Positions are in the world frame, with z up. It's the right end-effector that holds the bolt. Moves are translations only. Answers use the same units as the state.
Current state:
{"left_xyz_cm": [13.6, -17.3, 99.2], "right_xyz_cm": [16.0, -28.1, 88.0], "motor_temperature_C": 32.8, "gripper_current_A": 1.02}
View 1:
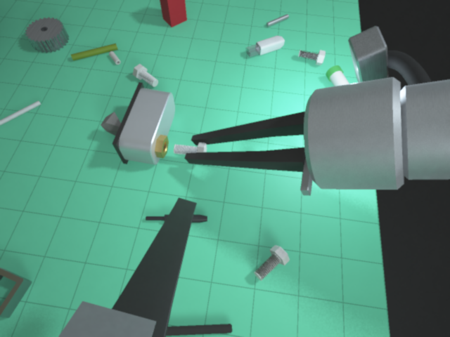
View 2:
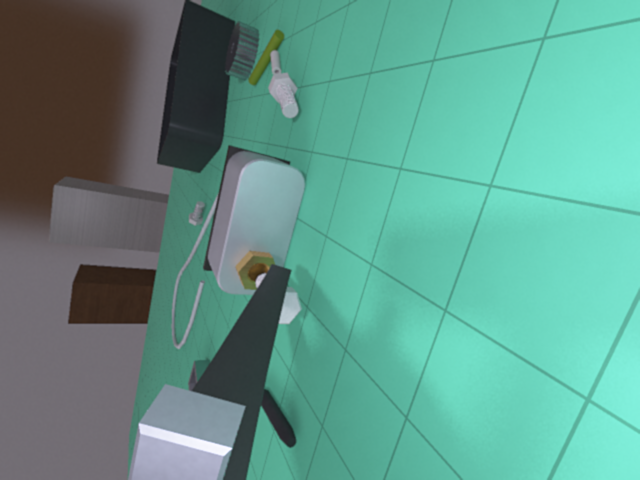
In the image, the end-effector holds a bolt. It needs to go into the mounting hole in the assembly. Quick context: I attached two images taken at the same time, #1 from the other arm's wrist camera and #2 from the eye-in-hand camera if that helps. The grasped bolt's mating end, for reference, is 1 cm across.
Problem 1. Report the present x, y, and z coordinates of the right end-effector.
[16.0, -28.1, 88.0]
